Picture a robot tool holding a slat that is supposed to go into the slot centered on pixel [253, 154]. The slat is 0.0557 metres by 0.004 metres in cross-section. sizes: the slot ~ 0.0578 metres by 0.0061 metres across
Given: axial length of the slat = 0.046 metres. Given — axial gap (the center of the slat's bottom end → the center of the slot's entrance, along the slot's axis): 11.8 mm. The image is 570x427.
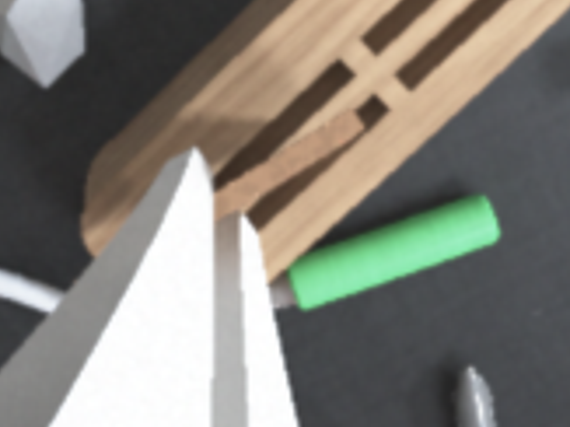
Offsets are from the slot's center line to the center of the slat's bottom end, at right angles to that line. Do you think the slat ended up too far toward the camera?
No
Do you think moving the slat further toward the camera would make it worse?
No
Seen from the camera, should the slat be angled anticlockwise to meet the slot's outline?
Yes
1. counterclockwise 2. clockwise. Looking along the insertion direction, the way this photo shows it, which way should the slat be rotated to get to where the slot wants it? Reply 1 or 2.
1
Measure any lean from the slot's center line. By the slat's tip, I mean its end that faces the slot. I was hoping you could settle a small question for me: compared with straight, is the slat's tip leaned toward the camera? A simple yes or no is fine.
No
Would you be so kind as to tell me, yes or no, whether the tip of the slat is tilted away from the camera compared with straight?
Yes
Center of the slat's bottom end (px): (235, 200)
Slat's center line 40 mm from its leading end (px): (219, 204)
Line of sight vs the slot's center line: 23 deg
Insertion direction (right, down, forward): [-0.14, -0.37, 0.92]
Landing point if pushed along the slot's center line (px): (230, 178)
